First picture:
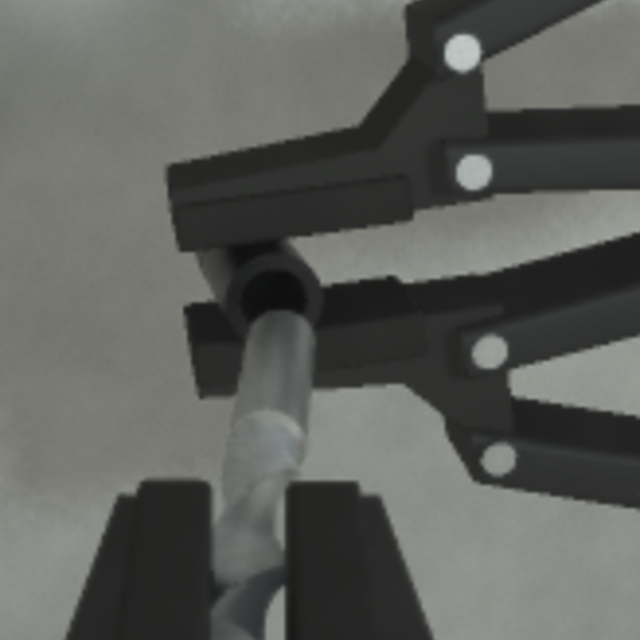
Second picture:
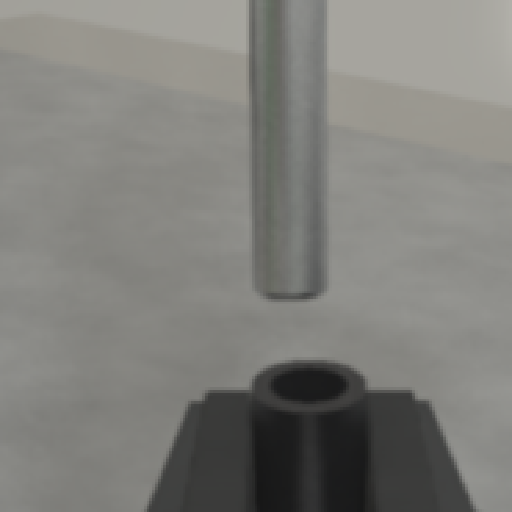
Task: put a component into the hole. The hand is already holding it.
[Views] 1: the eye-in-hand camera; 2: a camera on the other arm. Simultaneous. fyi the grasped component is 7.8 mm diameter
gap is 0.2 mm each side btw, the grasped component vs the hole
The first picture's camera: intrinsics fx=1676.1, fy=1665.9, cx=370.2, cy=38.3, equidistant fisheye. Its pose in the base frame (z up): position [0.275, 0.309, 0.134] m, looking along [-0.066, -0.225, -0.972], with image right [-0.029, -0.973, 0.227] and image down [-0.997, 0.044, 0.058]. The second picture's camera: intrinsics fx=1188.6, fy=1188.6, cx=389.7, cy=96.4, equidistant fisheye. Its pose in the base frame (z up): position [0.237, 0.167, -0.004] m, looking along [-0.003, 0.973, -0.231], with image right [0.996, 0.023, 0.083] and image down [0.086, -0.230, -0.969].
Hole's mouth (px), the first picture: (274, 301)
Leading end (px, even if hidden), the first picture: (281, 339)
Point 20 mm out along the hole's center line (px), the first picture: (307, 350)
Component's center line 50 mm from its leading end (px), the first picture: (255, 527)
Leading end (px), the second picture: (291, 295)
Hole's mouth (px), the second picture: (309, 384)
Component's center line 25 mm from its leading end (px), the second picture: (288, 48)
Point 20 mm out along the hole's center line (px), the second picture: (307, 202)
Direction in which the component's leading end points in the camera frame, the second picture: [0.01, 1.00, 0.01]
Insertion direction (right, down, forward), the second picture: [-0.02, 0.97, 0.24]
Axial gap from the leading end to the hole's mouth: 9.7 mm
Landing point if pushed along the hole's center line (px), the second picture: (292, 380)
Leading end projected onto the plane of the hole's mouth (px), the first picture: (266, 316)
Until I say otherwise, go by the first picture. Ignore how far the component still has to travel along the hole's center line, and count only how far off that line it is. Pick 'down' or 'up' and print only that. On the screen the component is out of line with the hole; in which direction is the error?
down
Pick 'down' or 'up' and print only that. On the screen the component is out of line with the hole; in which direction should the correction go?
up
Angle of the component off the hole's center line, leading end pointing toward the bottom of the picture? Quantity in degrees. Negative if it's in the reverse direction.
-2
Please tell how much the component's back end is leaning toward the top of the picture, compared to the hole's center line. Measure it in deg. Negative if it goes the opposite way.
-2
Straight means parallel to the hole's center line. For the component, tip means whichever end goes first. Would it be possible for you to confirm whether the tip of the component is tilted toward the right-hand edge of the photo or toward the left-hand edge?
It is tilted toward the right-hand edge.
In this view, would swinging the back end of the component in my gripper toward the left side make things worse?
Yes
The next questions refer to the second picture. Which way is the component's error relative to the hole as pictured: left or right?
Left
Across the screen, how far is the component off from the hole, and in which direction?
1.7 mm to the left
